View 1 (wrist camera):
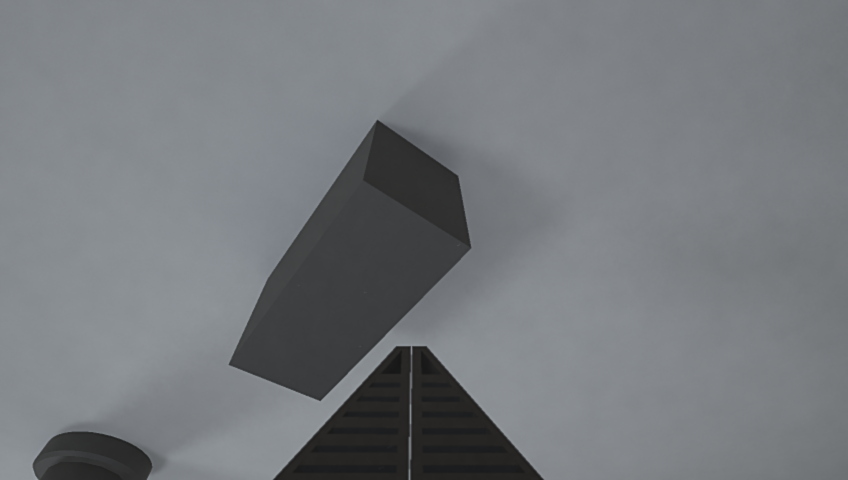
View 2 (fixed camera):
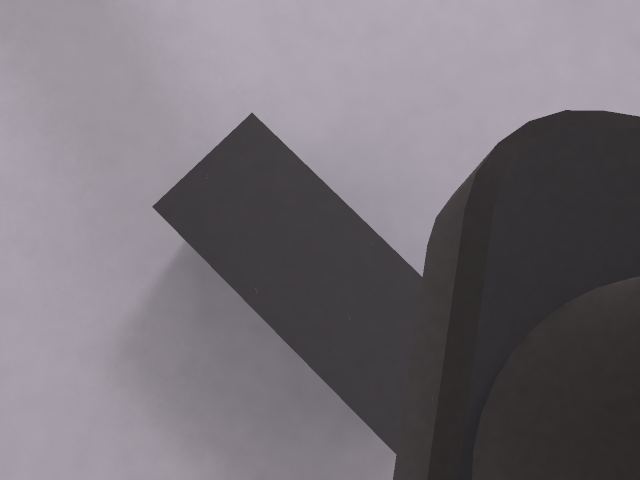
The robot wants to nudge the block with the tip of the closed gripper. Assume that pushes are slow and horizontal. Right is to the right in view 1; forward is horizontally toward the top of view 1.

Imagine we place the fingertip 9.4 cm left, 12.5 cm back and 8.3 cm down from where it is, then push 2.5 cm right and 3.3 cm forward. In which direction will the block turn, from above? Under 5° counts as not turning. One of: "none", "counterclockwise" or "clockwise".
none

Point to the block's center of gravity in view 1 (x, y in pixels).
(347, 266)
